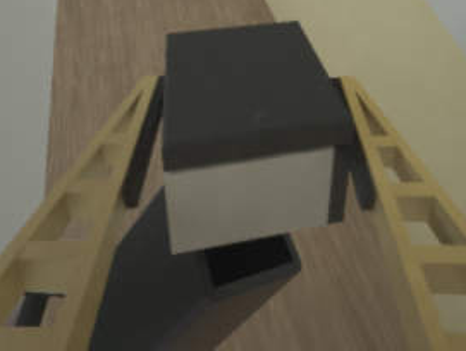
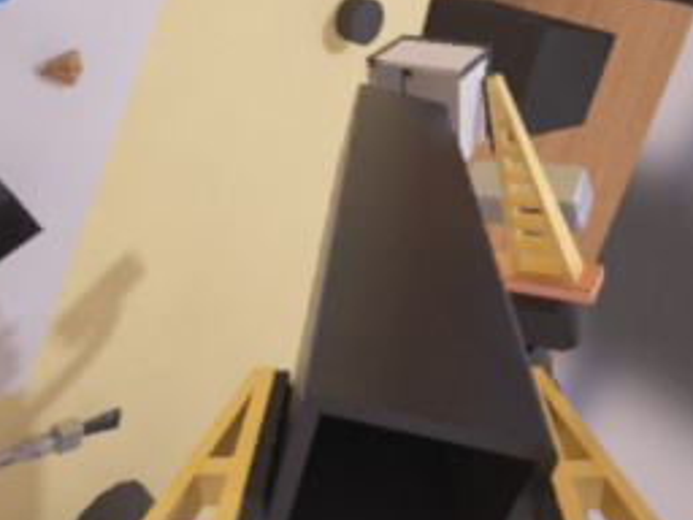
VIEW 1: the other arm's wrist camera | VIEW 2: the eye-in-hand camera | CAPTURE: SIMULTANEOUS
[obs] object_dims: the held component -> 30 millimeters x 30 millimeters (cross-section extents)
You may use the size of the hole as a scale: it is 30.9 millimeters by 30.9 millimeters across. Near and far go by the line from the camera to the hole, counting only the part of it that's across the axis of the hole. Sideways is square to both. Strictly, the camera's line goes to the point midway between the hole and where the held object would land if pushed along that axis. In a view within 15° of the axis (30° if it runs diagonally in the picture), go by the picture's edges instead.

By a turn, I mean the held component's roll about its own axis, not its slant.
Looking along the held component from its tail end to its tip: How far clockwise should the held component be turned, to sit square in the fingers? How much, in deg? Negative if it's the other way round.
-16
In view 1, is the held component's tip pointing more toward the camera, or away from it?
toward
